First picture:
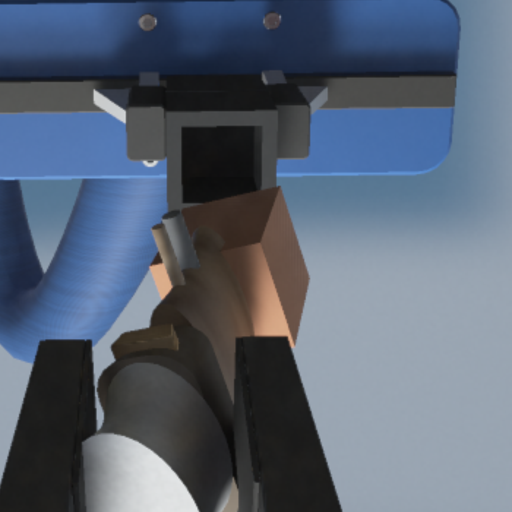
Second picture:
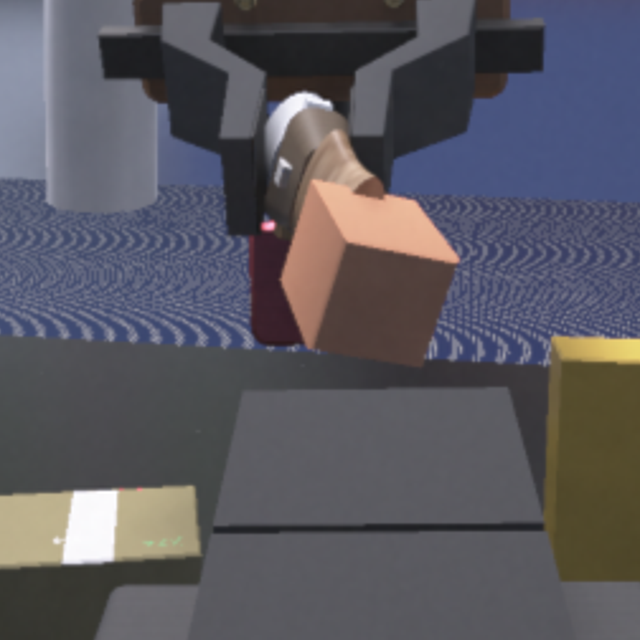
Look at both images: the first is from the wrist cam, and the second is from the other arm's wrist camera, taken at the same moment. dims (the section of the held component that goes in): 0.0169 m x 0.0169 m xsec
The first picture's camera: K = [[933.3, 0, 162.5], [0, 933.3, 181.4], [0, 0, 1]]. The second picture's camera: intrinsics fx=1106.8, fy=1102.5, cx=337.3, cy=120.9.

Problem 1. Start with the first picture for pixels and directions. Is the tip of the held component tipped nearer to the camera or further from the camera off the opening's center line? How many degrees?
2° nearer
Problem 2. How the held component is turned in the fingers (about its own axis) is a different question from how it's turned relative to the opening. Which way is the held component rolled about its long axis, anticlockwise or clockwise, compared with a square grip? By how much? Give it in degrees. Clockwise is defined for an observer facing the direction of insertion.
19° anticlockwise
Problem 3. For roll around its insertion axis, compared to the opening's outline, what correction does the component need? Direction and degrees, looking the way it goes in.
Clockwise 18°
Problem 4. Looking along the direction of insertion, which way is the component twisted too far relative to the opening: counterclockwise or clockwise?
counterclockwise
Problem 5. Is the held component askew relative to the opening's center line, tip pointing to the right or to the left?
right
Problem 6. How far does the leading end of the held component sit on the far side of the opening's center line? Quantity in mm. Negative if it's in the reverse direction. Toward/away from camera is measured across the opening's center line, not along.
-0.5
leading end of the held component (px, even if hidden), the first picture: (247, 241)
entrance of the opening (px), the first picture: (221, 165)
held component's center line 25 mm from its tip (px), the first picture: (218, 314)
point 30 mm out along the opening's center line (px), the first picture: (230, 210)
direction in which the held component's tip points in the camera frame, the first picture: [0.24, -0.36, 0.90]
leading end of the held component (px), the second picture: (385, 306)
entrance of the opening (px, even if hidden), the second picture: (377, 506)
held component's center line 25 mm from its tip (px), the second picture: (344, 234)
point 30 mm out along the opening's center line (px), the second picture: (374, 361)
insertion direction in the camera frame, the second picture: [-0.02, 0.24, -0.97]
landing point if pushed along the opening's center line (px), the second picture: (395, 514)
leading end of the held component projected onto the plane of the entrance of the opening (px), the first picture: (229, 161)
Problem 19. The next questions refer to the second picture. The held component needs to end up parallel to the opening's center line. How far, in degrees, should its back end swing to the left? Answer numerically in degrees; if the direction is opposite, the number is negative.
-14
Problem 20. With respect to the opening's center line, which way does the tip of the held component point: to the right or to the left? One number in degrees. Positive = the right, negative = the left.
14
